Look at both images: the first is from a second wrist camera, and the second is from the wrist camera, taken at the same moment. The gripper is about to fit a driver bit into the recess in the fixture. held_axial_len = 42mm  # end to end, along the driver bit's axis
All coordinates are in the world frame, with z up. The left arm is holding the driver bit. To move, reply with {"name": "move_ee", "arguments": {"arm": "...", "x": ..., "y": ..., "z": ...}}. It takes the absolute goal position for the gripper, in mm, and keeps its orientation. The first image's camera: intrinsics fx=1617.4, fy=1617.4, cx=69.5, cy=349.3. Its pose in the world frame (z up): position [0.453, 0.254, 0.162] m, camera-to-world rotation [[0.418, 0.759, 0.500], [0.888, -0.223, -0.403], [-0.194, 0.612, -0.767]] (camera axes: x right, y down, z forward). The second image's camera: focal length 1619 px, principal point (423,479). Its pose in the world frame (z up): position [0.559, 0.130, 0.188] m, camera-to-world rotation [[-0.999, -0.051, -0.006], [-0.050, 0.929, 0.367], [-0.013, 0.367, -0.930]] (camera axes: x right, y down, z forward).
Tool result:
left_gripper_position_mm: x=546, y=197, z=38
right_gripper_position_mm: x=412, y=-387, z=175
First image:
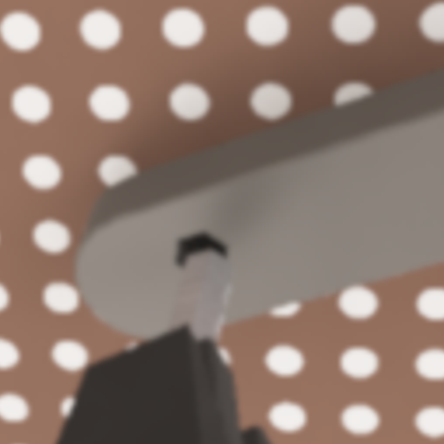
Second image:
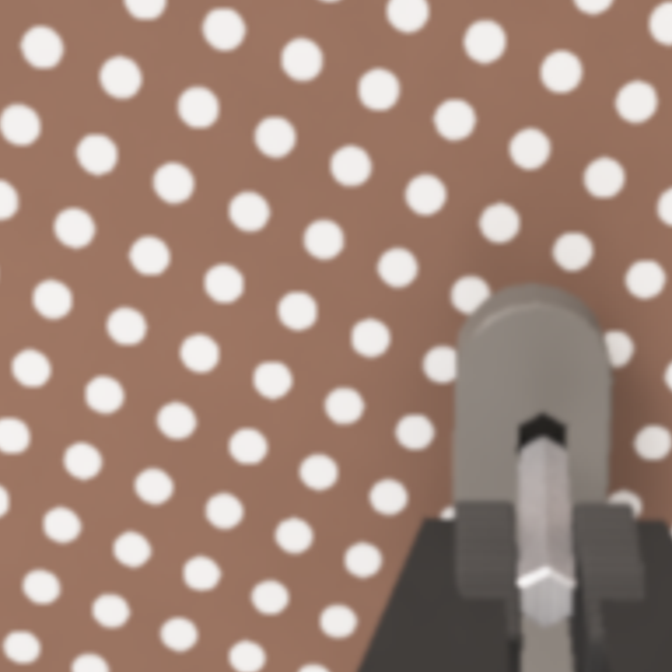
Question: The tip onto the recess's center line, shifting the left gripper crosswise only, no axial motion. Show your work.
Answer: Now at x=546, y=197, z=38
Move by x=0, y=-1, z=0
x: 546 + 0 = 546
y: 197 - 1 = 196
z: 38 + 0 = 38
So: {"name": "move_ee", "arguments": {"arm": "left", "x": 546, "y": 196, "z": 38}}

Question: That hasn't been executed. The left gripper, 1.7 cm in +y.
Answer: {"name": "move_ee", "arguments": {"arm": "left", "x": 546, "y": 214, "z": 38}}
